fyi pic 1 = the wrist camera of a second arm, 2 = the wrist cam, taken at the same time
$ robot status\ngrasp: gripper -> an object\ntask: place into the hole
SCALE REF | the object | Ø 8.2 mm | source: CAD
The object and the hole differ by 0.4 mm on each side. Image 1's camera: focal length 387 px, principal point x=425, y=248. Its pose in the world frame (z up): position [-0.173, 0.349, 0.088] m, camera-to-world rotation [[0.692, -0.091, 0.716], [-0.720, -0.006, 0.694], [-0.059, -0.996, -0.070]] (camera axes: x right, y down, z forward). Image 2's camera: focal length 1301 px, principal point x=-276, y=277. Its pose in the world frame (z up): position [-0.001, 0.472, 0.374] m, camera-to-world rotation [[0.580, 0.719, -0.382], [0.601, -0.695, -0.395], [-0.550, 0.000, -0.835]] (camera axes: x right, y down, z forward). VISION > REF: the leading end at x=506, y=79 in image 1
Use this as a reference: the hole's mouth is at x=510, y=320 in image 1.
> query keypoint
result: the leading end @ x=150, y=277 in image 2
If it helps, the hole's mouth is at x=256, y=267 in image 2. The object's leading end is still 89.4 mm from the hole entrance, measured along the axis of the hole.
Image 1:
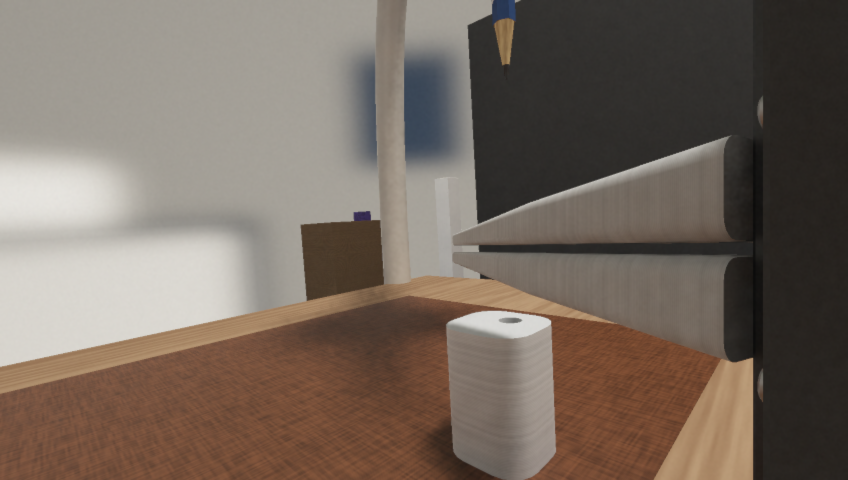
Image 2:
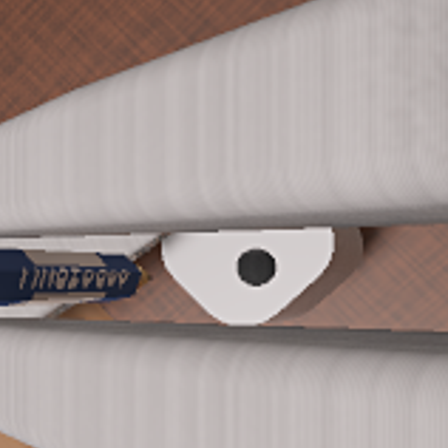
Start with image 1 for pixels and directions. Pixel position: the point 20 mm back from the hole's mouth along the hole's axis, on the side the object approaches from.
x=507, y=268

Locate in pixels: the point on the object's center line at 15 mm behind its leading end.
x=504, y=36

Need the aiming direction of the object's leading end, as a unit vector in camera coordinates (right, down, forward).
[0.06, 1.00, 0.07]

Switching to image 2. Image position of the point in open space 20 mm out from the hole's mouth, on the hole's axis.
x=237, y=266

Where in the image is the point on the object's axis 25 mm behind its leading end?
x=107, y=277

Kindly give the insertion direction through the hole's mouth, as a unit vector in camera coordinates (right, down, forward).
[0.55, 0.00, 0.84]

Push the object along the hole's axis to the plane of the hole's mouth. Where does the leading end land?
x=254, y=277

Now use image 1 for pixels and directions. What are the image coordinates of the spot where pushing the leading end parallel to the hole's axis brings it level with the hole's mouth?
x=516, y=320

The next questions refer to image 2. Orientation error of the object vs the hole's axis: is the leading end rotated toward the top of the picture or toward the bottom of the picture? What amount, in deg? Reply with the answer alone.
0°

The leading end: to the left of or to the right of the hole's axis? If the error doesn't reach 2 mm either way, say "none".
none

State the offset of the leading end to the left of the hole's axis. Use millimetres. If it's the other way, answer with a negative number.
0.3
